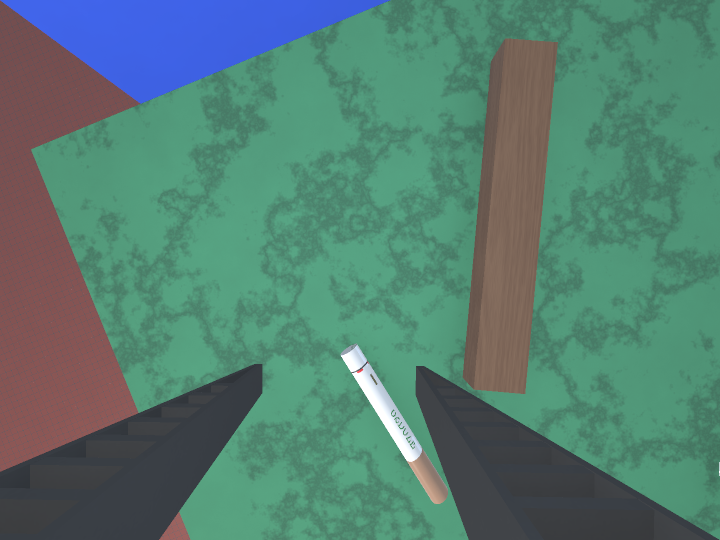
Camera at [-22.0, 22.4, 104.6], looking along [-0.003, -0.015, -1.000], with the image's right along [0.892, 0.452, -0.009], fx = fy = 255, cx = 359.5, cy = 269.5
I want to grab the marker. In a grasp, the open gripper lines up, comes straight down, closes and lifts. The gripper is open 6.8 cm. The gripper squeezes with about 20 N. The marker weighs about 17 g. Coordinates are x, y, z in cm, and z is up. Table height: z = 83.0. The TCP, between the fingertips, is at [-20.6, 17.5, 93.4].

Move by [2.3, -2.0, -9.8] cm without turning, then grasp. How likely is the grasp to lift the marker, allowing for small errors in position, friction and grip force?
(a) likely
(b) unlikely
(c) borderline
a
